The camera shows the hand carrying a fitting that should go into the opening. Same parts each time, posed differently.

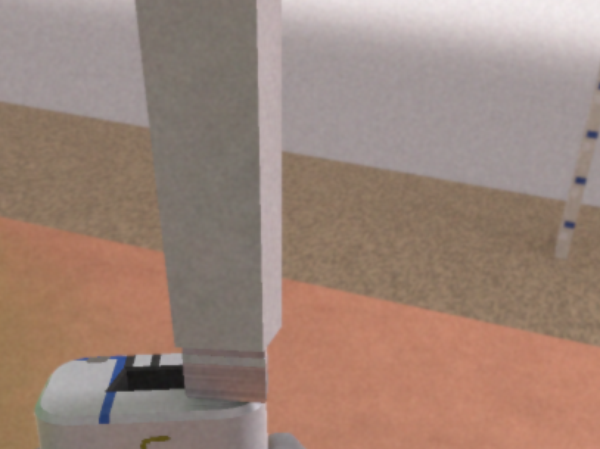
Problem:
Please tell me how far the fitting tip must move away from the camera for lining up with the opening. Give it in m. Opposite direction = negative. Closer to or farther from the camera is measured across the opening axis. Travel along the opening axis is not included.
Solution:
0.005
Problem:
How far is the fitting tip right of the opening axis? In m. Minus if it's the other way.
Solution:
0.008

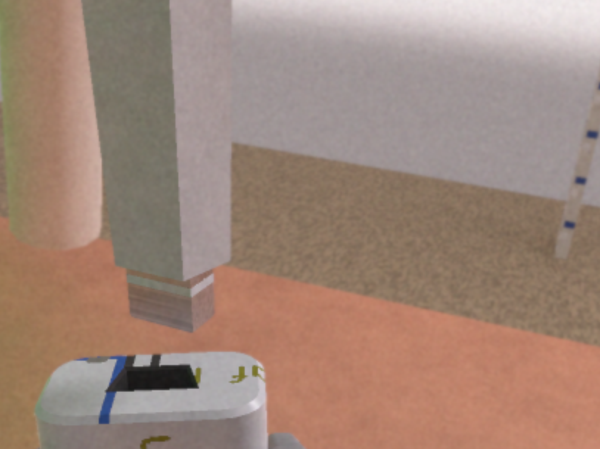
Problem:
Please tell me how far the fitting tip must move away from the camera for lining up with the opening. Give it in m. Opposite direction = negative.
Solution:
0.000
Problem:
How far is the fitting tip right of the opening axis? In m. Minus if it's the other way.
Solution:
0.003
